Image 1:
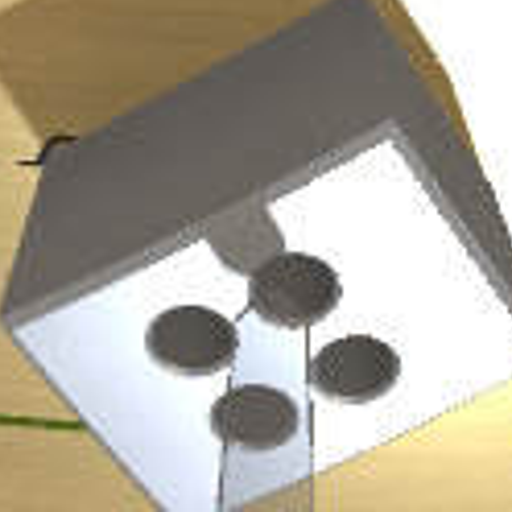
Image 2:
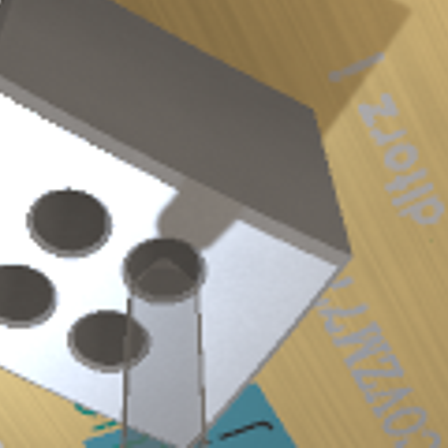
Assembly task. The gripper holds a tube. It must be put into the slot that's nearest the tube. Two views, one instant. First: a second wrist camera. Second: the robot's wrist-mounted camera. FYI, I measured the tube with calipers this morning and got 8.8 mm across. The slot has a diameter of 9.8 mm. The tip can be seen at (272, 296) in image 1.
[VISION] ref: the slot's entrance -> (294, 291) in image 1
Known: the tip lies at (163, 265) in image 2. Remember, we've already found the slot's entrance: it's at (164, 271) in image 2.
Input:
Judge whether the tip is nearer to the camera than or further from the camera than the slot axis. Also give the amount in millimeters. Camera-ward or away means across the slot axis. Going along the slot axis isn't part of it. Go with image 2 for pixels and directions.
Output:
3 mm nearer
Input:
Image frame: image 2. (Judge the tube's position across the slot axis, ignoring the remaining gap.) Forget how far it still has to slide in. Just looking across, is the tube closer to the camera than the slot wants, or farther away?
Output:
closer
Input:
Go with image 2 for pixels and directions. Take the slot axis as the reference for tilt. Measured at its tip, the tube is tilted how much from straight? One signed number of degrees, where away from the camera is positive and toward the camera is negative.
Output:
+2°
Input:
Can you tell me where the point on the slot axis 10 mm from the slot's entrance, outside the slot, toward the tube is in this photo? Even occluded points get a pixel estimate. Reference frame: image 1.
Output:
(297, 336)
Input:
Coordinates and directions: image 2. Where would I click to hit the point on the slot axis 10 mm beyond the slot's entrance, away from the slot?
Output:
(164, 312)
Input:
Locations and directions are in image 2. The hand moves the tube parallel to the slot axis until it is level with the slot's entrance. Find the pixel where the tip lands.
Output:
(163, 253)
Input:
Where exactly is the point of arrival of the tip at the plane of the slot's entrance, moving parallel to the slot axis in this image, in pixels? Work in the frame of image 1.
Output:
(272, 282)
